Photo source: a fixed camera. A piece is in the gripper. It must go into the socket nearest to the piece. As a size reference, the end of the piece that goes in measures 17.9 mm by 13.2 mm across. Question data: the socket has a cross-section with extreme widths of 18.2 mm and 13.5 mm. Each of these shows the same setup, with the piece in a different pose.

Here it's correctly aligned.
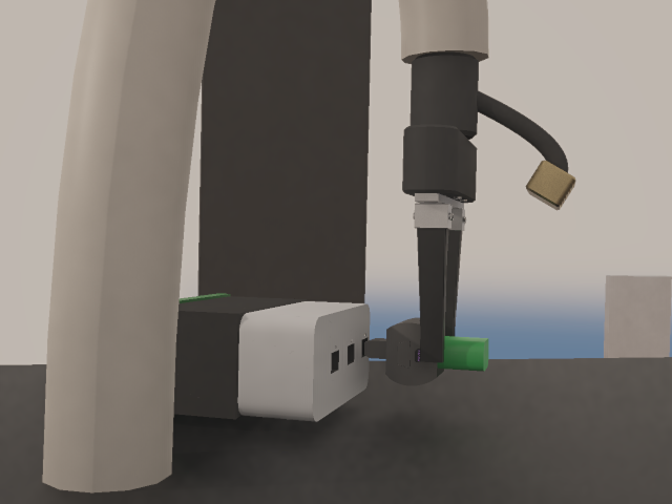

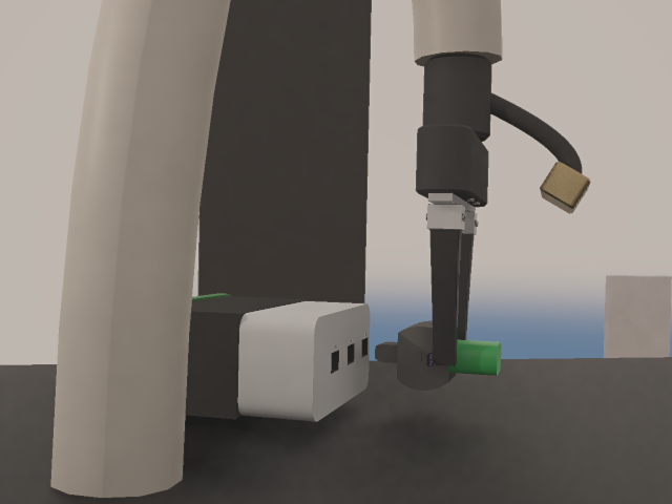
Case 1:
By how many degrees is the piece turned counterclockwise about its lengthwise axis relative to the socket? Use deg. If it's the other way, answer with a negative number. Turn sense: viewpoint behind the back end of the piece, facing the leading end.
0
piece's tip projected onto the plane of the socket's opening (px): x=362, y=350
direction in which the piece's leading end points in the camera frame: [-0.96, -0.03, 0.28]

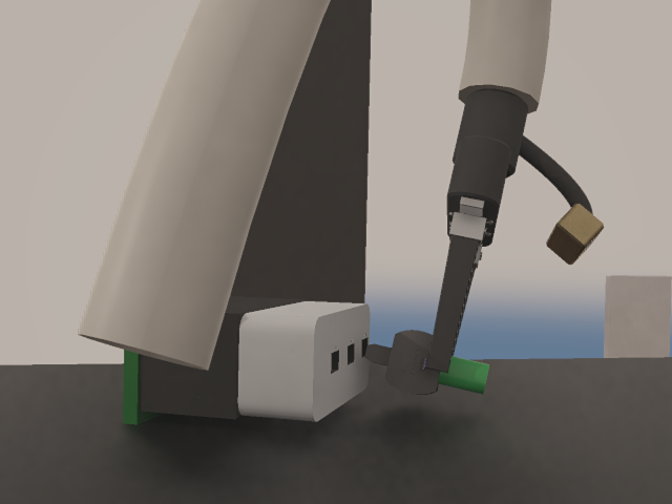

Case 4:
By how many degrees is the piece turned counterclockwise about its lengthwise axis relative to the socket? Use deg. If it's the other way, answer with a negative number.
-11
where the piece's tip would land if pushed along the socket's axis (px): x=362, y=351
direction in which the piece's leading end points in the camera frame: [-0.96, -0.21, 0.18]

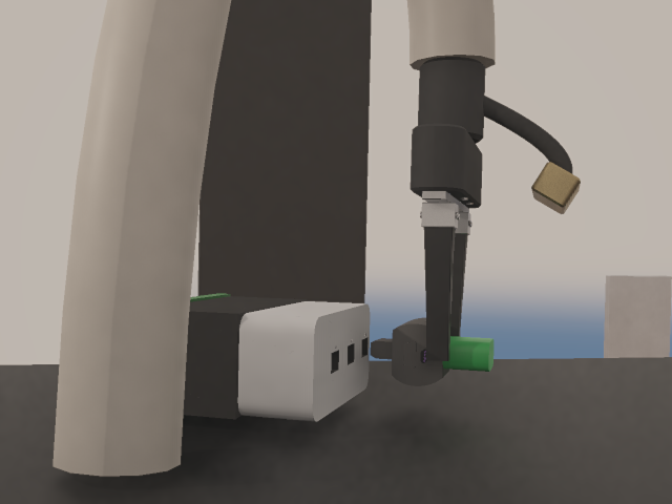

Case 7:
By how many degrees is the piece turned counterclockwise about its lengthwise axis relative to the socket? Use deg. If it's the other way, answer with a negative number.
+1
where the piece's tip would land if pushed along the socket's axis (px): x=366, y=347
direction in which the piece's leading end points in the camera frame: [-0.96, -0.03, 0.28]

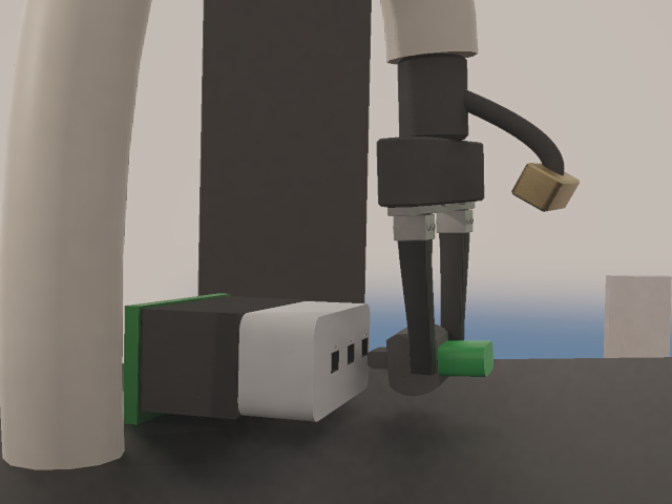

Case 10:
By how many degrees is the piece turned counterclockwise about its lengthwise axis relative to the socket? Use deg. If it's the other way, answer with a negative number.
+5
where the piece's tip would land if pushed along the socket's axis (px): x=364, y=357
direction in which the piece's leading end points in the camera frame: [-0.93, 0.04, 0.36]

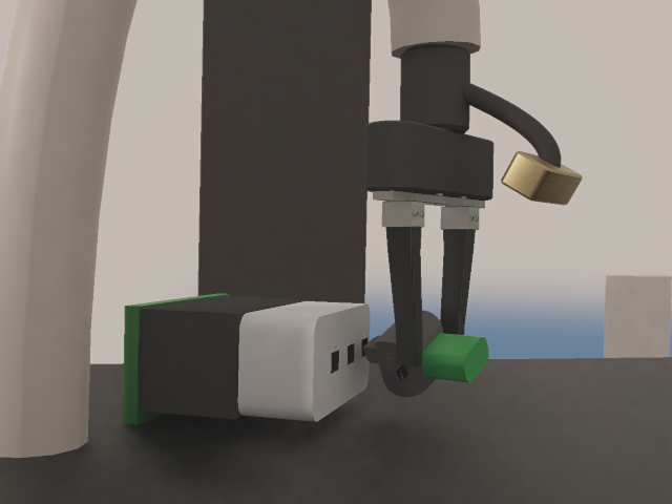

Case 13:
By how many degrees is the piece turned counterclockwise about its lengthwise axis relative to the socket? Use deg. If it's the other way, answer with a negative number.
+25
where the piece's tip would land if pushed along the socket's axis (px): x=363, y=348
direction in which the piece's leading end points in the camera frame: [-0.80, -0.02, 0.60]

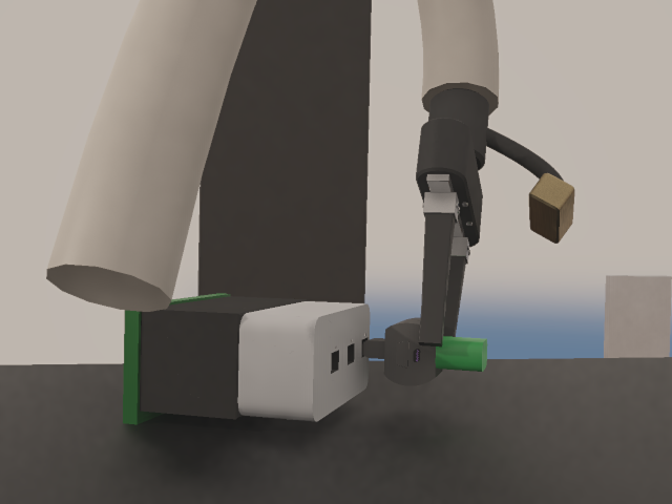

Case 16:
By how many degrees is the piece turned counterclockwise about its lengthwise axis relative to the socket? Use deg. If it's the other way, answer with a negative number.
0
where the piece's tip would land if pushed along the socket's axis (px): x=364, y=347
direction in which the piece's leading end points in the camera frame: [-0.96, -0.03, 0.28]

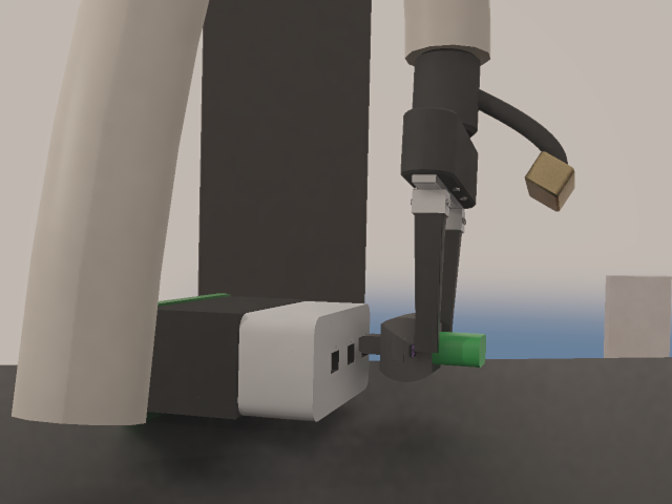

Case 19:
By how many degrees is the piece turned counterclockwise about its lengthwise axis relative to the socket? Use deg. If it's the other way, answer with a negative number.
0
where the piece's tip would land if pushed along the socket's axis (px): x=360, y=343
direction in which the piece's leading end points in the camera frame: [-0.95, -0.03, 0.30]
